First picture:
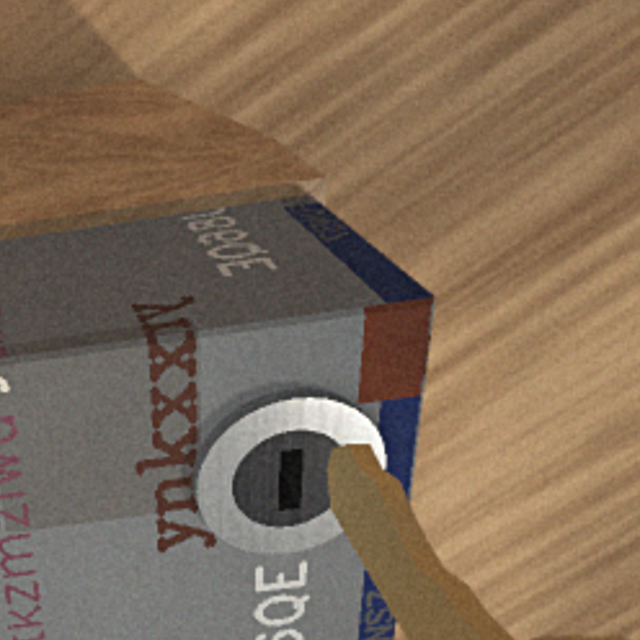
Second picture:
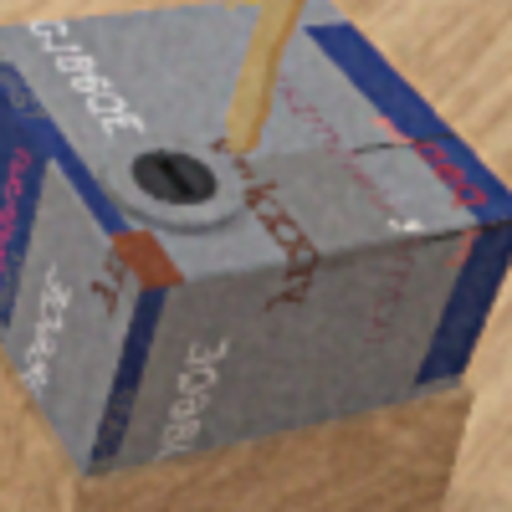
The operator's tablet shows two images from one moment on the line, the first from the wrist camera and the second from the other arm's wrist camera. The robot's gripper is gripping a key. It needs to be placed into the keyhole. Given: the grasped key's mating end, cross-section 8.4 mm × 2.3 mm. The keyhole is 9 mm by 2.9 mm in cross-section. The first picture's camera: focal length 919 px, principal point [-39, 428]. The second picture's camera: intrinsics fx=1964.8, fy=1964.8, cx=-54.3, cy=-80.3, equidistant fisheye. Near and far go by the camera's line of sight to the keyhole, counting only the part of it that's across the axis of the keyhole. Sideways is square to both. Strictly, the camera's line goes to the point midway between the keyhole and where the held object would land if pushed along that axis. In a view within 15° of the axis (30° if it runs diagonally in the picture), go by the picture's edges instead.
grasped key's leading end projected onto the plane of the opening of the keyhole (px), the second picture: [214, 226]
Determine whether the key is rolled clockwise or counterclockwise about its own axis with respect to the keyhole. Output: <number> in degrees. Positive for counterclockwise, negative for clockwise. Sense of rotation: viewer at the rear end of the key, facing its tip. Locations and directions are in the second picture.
-8.5
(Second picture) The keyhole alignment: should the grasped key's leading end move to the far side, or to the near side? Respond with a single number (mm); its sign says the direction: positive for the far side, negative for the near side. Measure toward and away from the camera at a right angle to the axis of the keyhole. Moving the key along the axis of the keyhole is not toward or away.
10
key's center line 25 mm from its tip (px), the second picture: [281, 12]
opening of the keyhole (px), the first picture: [290, 480]
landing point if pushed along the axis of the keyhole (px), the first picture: [291, 390]
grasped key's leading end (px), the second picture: [237, 149]
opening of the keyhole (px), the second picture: [174, 177]
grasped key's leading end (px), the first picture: [340, 459]
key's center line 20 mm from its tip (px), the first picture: [424, 586]
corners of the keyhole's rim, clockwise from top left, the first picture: [279, 451], [303, 447], [300, 507], [277, 510]
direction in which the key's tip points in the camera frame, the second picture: [-0.18, 0.85, 0.49]
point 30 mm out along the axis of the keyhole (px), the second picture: [217, 22]
